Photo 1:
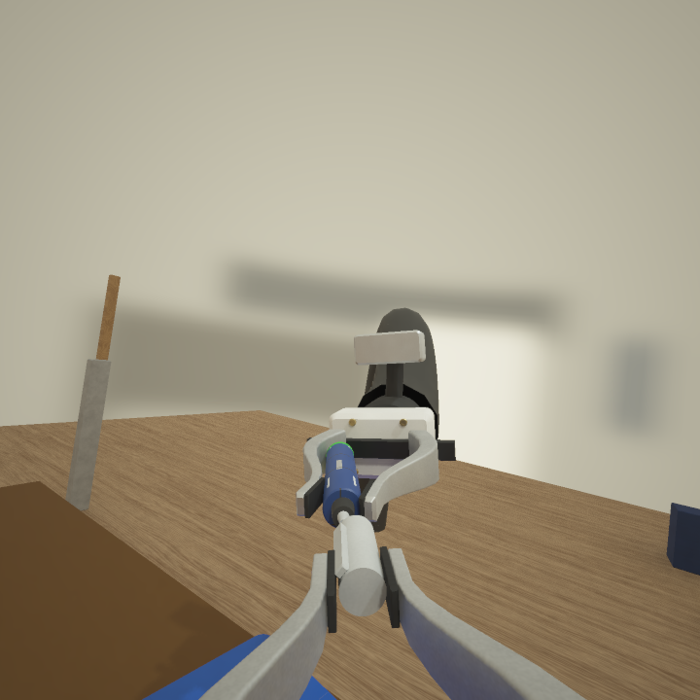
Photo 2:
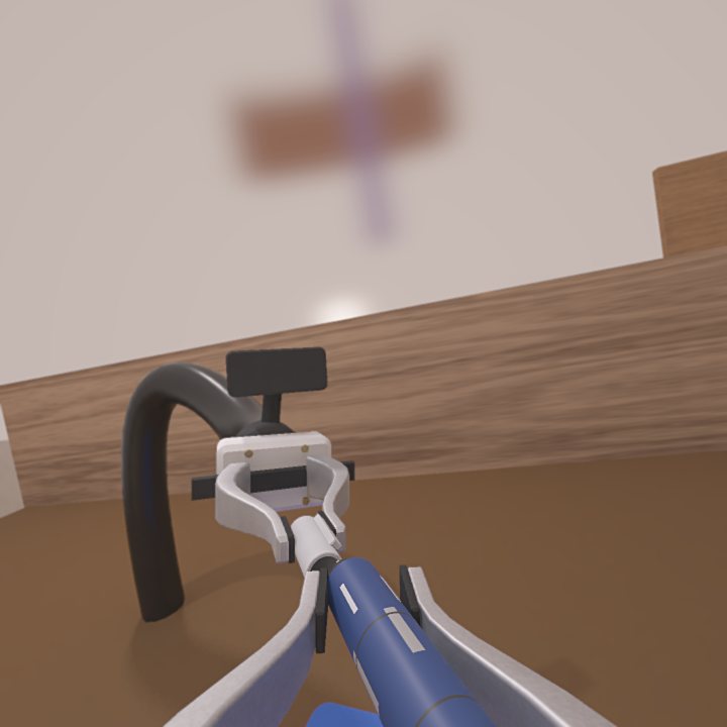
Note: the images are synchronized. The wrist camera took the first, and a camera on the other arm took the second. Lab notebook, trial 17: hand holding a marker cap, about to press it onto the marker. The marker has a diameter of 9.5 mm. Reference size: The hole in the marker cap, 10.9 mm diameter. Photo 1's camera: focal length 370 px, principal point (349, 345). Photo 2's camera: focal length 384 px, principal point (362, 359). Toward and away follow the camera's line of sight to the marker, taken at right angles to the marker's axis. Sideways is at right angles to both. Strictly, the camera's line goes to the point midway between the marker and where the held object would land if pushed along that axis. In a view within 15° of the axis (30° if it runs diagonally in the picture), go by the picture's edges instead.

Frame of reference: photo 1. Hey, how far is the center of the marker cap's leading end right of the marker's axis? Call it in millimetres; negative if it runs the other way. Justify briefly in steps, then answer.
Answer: Leading end at (355, 533), marker at (343, 523)
Gap along the axis ≈ 1.9 mm
Pushed straight on, it lands at (355, 530)
Its miss has a component of 11.0 px right
Scale that way ≈ 2.71 px/mm
Offset = 11.0 / 2.71 = 4.1 mm
Answer: 4.1
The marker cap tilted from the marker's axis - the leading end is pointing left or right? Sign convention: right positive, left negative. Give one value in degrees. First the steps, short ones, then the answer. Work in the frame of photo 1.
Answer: Leading end at (355, 533)
30 mm back along its center line: (361, 584)
If it were straight, that would be at (361, 584)
The difference has a component of 0.0 px left
At about 3.53 px/mm, that's 0.0 / 3.53 = 0.0 mm
Its back end leans asin(0.0 / 30) = 0° that way
Answer: 0
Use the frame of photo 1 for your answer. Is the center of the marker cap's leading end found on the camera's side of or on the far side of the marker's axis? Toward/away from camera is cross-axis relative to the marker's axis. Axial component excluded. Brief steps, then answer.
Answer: Photo 1: leading end at (355, 533), marker at (343, 523)
Photo 2: leading end at (325, 573), marker at (339, 564)
Let g be the gap along the axis, d the offset away from photo 1's camera, and s the offset to the right in photo 1
s ≈ 4.1 mm
In photo 1 it looks 3.4 mm out along the axis: 0.41 g + 0.91 d - 0.03 s = 3.4
In photo 2 it looks 0.6 mm out along the axis: 0.52 g - 0.73 d + 0.44 s = 0.6
Solving: g = 1.9 mm, d = 3.0 mm
Answer: far side
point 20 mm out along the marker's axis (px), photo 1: (345, 552)
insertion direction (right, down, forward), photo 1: [-0.04, 0.02, 1.00]
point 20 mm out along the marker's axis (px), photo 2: (324, 539)
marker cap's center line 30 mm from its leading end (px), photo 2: (306, 535)
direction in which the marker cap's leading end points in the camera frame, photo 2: [0.35, -0.02, -0.94]
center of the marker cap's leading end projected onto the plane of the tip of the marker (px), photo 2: (327, 576)
